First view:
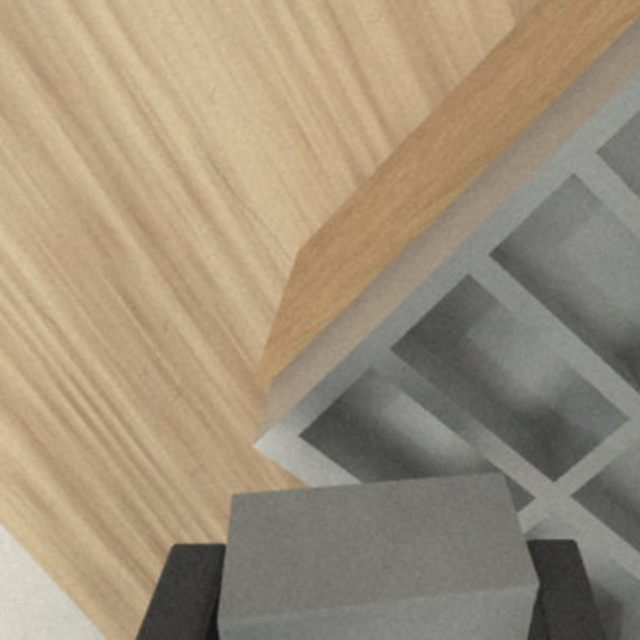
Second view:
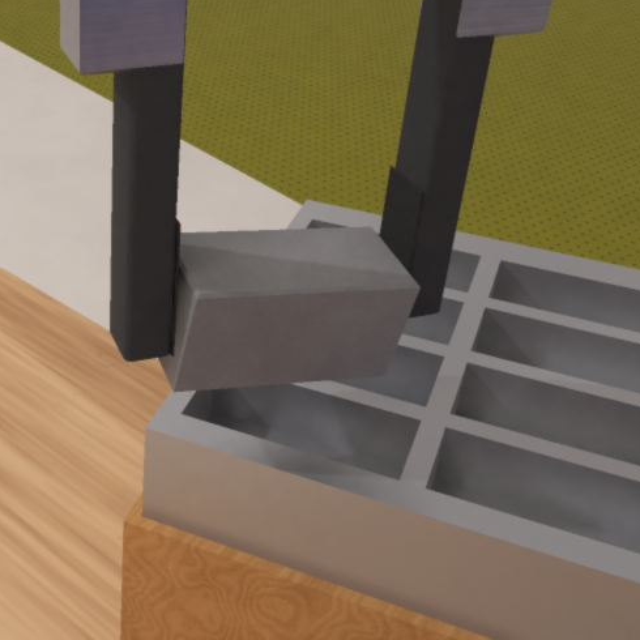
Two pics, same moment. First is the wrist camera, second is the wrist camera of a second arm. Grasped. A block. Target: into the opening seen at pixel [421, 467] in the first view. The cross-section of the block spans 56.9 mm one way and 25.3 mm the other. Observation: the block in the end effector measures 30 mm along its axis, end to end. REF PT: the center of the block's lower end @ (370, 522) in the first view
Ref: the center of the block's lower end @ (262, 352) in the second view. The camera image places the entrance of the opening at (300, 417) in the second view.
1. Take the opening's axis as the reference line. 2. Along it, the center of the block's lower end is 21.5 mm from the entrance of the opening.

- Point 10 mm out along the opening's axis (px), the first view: (422, 494)
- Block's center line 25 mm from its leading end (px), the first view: (381, 627)
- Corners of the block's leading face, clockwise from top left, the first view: (236, 493), (498, 472), (487, 546), (244, 571)
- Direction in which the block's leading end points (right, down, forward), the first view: [-0.18, -0.47, 0.87]
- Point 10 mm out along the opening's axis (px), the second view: (304, 386)
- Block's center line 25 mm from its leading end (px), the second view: (286, 273)
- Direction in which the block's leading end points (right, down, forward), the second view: [-0.14, 0.81, 0.58]
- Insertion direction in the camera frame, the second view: [0.00, 0.86, 0.51]
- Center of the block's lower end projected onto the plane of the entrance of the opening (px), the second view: (255, 419)
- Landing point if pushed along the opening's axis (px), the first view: (373, 460)

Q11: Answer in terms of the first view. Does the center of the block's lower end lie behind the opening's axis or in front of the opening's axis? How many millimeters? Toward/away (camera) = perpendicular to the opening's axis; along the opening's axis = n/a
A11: In front, 3 mm

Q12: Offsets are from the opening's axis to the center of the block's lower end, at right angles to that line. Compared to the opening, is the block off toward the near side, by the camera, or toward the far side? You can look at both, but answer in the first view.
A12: Toward the near side, 3 mm.

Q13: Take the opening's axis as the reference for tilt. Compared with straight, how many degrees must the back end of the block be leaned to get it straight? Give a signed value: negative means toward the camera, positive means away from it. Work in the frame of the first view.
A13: -7°

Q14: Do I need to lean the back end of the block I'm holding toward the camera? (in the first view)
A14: Yes.

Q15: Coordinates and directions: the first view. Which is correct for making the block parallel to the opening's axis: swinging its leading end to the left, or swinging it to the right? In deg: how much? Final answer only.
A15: Right, 6°

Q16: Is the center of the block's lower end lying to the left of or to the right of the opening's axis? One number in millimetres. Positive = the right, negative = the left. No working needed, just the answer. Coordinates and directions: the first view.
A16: -12

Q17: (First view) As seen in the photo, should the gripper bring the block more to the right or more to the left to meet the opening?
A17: It should bring it more to the right.

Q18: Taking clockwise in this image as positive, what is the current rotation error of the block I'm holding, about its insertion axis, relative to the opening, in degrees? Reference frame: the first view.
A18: -42°

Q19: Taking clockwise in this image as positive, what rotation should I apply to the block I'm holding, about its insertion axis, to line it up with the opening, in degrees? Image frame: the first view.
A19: +42°

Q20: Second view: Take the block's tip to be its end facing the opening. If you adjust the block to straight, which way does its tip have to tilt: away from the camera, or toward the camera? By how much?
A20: Toward the camera, 3 degrees
